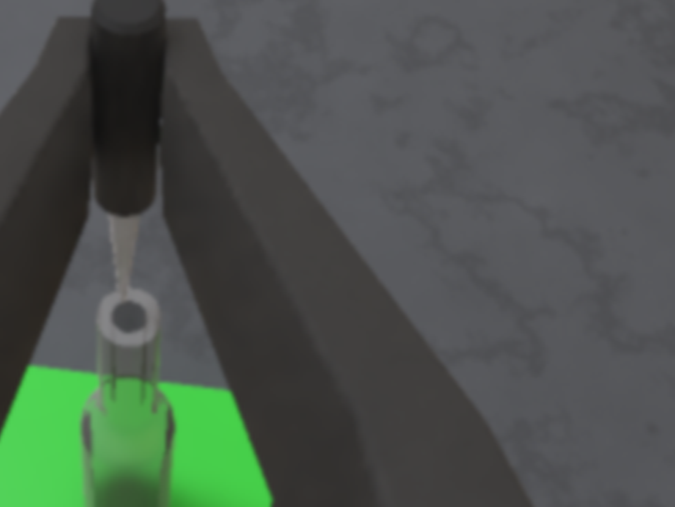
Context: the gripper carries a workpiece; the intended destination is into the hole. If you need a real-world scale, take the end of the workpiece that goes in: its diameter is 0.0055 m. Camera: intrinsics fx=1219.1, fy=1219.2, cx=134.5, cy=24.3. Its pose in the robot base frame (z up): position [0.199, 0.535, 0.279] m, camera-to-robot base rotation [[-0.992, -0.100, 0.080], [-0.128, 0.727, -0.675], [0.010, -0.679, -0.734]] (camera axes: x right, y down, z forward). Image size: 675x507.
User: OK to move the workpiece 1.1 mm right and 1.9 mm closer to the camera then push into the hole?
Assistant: Yes. It's already straight, so go ahead.

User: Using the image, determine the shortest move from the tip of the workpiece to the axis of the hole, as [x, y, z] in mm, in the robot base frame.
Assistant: [-1.4, 1.8, 0.0]

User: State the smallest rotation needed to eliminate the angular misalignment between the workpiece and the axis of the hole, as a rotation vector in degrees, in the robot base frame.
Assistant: [-2, 0, 0]

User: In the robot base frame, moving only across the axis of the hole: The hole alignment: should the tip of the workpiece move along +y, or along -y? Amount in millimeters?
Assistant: 1.8 mm +y

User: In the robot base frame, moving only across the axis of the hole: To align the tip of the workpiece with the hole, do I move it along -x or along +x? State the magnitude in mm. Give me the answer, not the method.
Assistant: 1.4 mm -x
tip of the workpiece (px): (122, 299)
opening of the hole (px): (129, 316)
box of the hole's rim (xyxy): [111, 300, 147, 333]
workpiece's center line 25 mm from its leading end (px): (124, 210)
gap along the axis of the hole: 2.2 mm
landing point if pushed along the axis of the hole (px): (122, 306)
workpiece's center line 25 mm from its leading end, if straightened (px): (122, 215)
